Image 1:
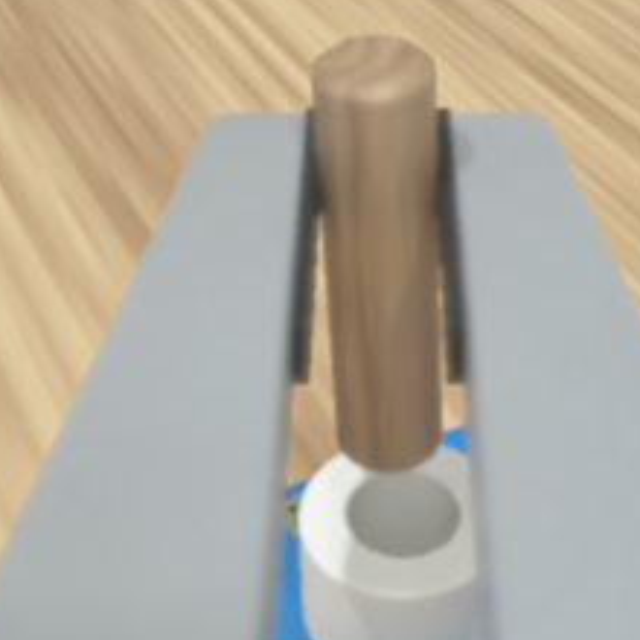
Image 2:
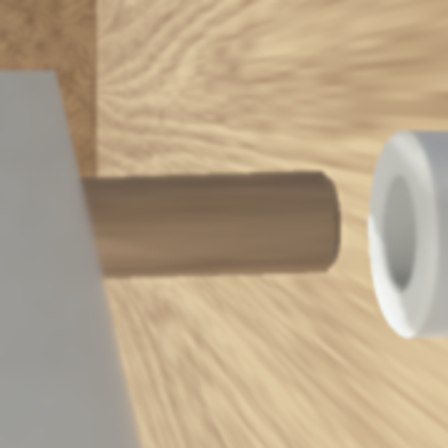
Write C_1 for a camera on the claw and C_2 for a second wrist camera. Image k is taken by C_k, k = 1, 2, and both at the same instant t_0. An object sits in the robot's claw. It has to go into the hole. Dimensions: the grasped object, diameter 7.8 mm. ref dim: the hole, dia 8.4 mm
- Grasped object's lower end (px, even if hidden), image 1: (389, 440)
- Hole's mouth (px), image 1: (402, 509)
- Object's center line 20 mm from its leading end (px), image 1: (380, 222)
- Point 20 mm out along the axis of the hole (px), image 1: (405, 299)
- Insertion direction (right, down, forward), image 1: [0.00, 0.86, 0.52]
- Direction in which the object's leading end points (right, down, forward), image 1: [0.04, 0.86, 0.52]
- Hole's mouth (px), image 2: (396, 232)
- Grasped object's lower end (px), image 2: (330, 221)
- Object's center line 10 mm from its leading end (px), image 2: (199, 224)
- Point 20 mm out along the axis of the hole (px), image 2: (126, 233)
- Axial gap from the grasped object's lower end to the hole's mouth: 4.1 mm
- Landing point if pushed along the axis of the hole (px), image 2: (384, 221)
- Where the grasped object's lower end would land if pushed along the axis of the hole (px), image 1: (389, 479)

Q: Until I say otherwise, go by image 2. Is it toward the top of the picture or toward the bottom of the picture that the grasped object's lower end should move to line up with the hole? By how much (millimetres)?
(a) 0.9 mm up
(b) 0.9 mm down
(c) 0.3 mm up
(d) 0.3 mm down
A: b

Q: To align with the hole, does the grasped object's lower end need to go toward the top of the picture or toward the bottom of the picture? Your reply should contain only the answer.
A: Down

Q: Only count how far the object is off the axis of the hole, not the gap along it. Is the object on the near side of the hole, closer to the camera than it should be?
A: No

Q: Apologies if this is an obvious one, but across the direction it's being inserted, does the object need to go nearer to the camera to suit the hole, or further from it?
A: nearer

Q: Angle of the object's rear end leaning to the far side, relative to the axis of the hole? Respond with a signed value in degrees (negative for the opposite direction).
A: 1
